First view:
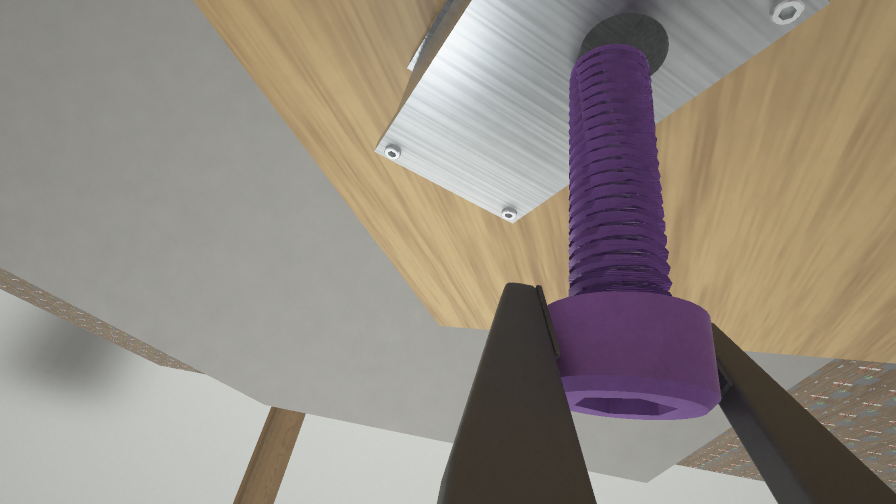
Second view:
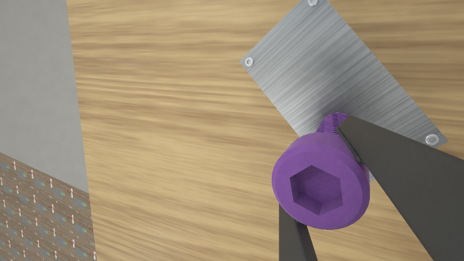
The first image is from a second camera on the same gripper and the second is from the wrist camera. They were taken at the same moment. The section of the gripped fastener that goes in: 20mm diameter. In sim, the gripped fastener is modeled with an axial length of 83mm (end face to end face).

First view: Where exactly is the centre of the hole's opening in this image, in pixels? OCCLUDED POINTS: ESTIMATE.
(622, 52)
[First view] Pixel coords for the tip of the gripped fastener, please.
(608, 73)
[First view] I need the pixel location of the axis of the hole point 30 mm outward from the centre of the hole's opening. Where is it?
(619, 139)
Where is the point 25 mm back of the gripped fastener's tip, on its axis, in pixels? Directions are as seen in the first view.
(611, 149)
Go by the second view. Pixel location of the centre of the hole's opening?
(345, 133)
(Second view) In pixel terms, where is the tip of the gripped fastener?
(338, 127)
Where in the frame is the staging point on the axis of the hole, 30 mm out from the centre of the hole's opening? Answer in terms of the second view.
(348, 146)
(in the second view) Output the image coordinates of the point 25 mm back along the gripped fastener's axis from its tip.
(334, 139)
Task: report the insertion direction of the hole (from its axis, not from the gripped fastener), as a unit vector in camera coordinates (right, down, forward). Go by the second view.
[0.38, -0.20, 0.90]
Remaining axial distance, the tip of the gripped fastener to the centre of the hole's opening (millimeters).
1.2 mm
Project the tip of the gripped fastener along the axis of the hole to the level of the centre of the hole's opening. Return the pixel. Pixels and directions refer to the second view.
(338, 127)
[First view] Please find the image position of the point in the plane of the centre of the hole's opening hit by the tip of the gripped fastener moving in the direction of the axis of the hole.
(608, 70)
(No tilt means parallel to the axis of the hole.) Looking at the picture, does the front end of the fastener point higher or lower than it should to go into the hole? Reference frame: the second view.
higher
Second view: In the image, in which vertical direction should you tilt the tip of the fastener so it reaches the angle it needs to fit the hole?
Down
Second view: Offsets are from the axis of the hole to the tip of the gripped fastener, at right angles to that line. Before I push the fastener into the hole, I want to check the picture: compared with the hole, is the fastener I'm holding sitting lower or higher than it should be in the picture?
higher
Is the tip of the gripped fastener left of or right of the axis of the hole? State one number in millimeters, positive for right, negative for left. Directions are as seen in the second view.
-4.6
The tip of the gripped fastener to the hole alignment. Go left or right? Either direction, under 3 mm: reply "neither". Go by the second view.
right
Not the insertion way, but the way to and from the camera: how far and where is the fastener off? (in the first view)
4.9 mm too far from the camera
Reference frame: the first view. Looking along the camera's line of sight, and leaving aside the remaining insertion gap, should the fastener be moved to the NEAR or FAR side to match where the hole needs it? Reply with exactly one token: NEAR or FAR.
NEAR
